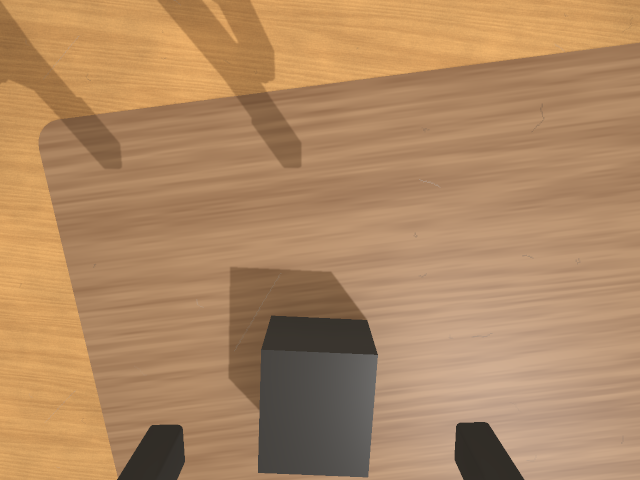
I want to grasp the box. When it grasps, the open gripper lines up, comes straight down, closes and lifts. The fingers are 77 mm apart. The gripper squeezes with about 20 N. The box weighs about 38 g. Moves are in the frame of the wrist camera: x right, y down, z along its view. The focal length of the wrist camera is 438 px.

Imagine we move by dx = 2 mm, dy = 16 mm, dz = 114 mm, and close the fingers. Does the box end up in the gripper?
Yes

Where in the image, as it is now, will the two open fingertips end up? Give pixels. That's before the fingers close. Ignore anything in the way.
(252, 376) and (393, 375)

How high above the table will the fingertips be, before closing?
11 mm
